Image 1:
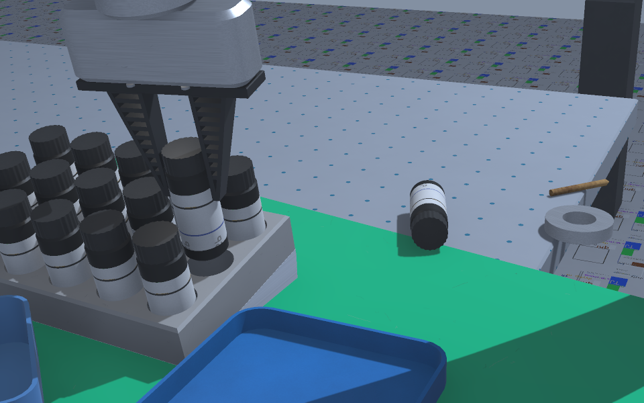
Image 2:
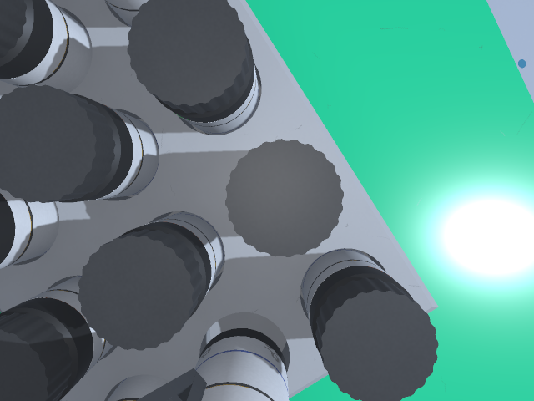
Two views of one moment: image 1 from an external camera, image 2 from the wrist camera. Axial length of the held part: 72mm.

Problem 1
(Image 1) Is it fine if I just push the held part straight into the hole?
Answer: Yes. It's lined up and straight, so push it straight in.
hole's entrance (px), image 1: (210, 261)
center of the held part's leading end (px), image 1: (207, 249)
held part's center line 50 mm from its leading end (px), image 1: (191, 180)
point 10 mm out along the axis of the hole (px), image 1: (207, 248)
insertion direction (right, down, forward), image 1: [0.12, 0.84, 0.52]
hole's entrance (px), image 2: (244, 356)
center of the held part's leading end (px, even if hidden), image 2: (242, 369)
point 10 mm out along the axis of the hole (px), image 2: (242, 369)
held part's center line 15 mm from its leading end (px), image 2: (238, 392)
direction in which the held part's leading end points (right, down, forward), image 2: [0.02, -0.05, 1.00]
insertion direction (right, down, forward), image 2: [0.02, -0.05, 1.00]
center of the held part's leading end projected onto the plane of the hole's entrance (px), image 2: (244, 357)
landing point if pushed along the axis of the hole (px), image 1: (210, 262)
